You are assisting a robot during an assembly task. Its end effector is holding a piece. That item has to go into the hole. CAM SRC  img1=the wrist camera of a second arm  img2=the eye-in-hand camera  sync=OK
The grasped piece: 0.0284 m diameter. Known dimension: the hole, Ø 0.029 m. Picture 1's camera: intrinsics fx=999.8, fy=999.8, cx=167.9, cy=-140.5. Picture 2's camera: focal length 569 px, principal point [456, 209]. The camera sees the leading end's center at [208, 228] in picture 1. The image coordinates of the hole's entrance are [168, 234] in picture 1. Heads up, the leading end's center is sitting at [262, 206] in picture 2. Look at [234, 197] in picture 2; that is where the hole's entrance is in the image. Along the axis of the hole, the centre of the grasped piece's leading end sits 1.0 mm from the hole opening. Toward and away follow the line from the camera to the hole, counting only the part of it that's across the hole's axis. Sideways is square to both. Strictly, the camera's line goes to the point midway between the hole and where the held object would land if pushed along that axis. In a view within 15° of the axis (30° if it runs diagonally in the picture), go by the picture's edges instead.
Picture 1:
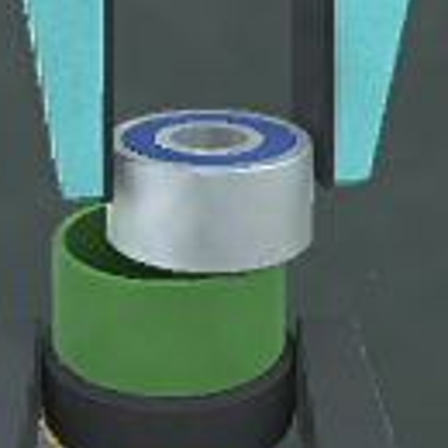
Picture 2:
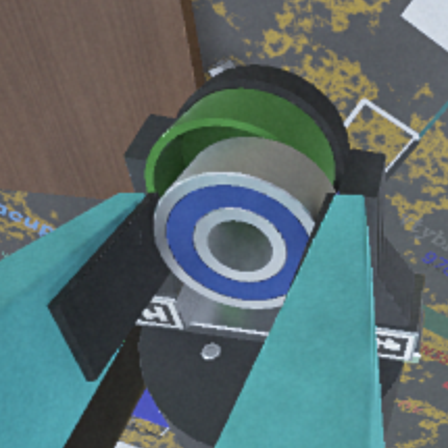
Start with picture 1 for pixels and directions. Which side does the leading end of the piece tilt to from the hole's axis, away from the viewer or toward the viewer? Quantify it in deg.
0°

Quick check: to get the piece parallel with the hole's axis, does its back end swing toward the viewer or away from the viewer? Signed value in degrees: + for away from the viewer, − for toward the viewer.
0

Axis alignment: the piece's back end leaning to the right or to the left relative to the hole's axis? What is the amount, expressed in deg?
0°
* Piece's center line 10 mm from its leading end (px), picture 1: [208, 156]
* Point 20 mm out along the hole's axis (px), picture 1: [168, 90]
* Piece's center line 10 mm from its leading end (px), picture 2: [245, 237]
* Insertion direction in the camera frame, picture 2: [0.01, -0.55, 0.84]
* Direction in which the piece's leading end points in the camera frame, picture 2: [0.01, -0.54, 0.84]
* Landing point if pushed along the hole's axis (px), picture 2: [264, 203]
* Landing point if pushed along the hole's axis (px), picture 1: [208, 235]
